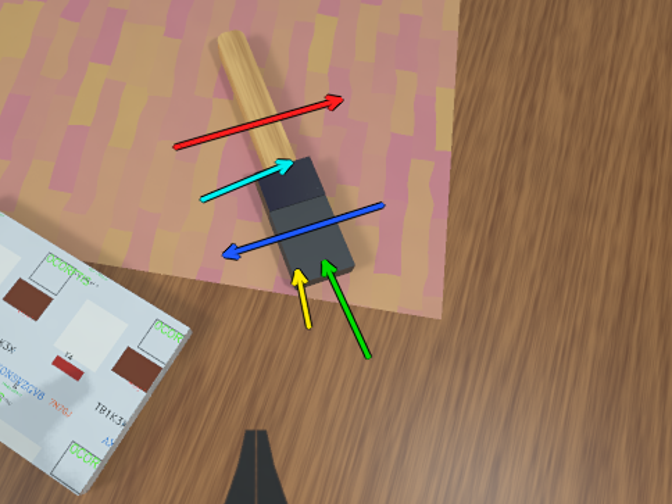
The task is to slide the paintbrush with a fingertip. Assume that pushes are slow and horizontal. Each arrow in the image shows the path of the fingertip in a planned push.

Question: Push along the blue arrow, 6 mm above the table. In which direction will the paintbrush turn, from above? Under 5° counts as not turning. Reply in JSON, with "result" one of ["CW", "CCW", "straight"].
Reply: {"result": "CW"}
